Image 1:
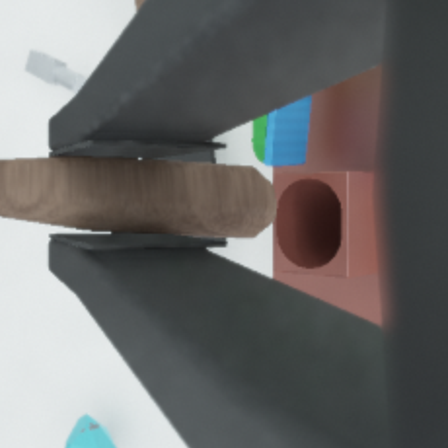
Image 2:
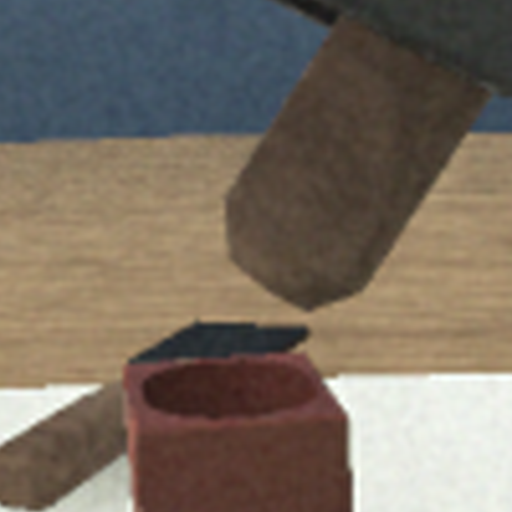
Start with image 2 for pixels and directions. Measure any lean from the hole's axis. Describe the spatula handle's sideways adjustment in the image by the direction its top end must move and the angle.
Left, 34°
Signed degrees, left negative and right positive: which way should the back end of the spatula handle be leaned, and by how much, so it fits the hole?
-34°
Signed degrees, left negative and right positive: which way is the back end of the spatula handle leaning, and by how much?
+34°
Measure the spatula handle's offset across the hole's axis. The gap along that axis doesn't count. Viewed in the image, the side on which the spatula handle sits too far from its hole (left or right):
Right
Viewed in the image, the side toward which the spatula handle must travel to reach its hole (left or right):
Left
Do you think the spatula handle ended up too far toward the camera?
Yes
